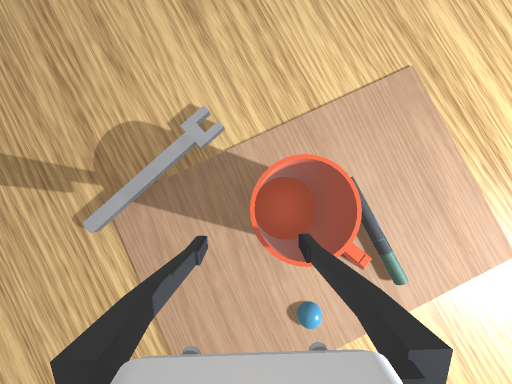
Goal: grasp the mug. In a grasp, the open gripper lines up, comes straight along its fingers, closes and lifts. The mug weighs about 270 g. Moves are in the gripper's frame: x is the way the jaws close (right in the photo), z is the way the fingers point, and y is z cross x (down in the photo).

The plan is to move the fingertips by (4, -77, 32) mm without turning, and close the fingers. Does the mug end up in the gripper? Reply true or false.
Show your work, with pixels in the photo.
Open fingertips: (214, 142) and (296, 141)
Their height above the table: 86 mm
Way in: clear.
Between the pads: nothing. They close 6 mm to the side of it.
Answer: false

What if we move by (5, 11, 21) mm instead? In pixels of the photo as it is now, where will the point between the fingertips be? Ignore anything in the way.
(258, 242)

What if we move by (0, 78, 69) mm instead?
(253, 276)

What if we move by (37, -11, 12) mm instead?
(297, 221)

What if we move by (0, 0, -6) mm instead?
(253, 244)

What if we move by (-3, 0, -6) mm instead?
(248, 244)

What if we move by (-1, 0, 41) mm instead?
(252, 222)

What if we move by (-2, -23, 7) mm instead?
(250, 210)

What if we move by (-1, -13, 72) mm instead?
(251, 202)
